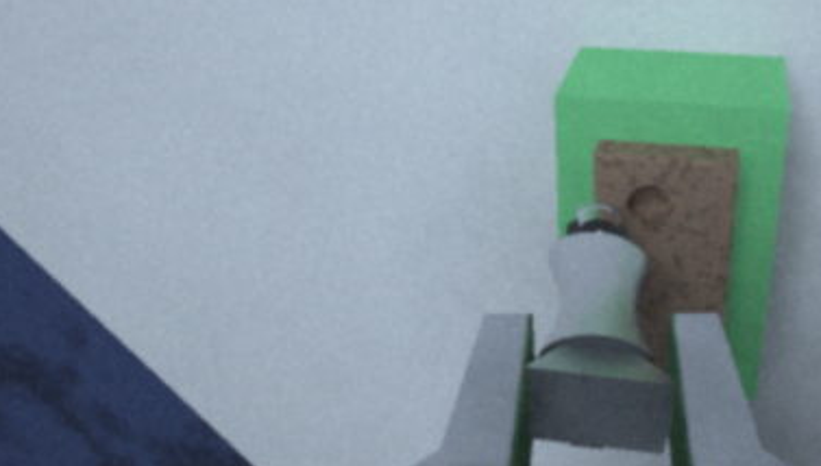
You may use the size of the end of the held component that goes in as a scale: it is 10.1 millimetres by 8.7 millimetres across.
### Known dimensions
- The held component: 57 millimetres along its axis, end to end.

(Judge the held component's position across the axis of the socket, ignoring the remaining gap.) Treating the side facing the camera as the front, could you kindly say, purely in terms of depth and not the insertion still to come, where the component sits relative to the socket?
Behind it
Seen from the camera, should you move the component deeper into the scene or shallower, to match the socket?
Shallower
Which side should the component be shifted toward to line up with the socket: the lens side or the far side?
the lens side
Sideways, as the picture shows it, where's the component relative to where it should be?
Too far left
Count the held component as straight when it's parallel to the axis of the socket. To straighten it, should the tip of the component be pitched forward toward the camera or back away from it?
The tip should be pitched forward toward the camera.
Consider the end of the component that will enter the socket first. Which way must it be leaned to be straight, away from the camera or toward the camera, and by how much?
Toward the camera, 2°
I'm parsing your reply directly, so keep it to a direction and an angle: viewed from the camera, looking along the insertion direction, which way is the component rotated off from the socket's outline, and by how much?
clockwise 9°
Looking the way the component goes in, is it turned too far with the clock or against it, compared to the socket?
With it
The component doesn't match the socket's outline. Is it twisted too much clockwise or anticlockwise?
clockwise
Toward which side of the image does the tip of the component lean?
Left
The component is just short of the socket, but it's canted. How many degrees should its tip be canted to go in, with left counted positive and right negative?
-9°
